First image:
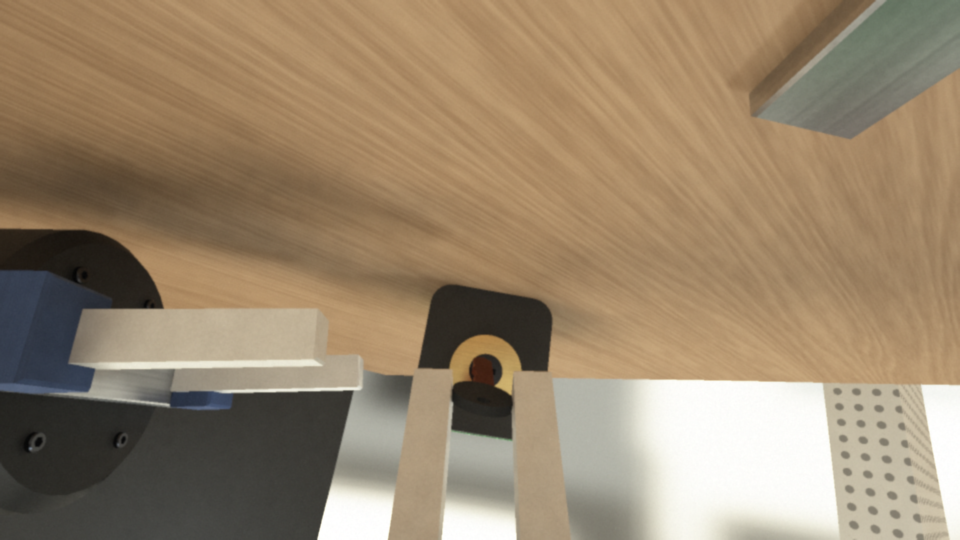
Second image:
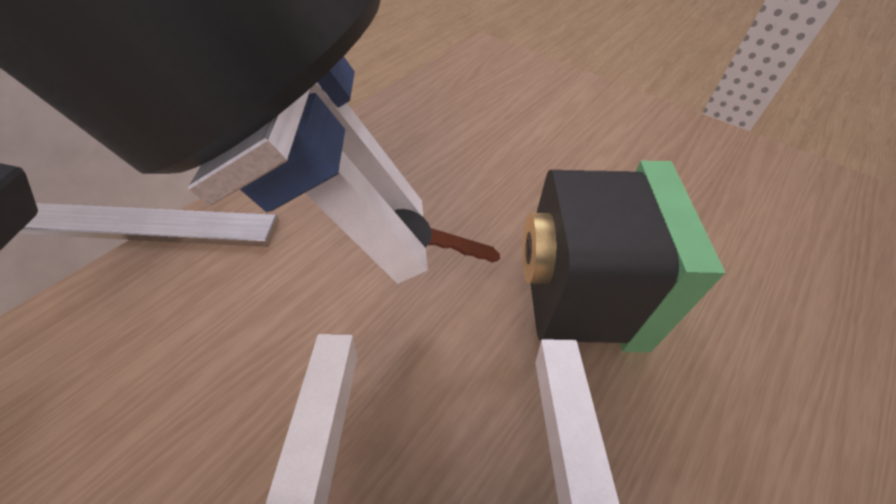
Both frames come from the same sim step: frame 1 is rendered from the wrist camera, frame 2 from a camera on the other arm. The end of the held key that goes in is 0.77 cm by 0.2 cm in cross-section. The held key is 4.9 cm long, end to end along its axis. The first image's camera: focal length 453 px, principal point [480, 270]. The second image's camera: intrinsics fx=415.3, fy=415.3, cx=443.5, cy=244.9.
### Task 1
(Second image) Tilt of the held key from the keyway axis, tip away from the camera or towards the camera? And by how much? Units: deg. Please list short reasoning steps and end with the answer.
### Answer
If it were straight, the held key would be seen about 83° from end-on
It's seen about 63° from end-on
Its tail end leans 83 - 63 = 20° towards the camera, so its tip points away from the camera
So: 20° away
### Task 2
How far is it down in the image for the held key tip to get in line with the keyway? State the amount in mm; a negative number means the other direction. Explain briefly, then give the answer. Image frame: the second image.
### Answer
Tip at [498, 257], keyway at [528, 248]
Gap along the axis ≈ 12.2 mm
Pushed straight in, it lands at [528, 258]
Its miss has a component of 10.2 px down in the image
Scale that way ≈ 2.45 px/mm
Offset = 10.2 / 2.45 = 4.2 mm
So: -4.2
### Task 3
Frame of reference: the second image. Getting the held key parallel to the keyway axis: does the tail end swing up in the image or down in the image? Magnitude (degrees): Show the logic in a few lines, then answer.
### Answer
Tip at [498, 257]
30 mm back along its center line: [431, 237]
If it were straight, that would be at [425, 255]
The difference has a component of 17.9 px up in the image
At about 2.52 px/mm, that's 17.9 / 2.52 = 7.1 mm
Its tail end leans asin(7.1 / 30) = 14° that way, so its tip points down in the image
So: 14° down
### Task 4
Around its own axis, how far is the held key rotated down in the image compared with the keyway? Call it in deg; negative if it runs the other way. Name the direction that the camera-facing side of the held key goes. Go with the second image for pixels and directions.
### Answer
3
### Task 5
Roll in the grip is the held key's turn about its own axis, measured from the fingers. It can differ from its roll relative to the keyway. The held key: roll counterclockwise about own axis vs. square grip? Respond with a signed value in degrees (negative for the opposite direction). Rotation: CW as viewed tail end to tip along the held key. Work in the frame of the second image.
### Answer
-12
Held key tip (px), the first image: [480, 359]
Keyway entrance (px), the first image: [485, 370]
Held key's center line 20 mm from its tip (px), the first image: [481, 376]
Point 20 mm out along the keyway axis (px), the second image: [479, 246]
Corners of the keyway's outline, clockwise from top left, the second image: [528, 238], [530, 254], [529, 257], [527, 242]
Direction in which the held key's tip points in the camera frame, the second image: [0.90, 0.26, 0.34]
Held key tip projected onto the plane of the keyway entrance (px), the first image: [477, 364]
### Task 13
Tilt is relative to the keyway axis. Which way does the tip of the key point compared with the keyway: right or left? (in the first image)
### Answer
Right
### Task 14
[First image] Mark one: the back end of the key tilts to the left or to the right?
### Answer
left
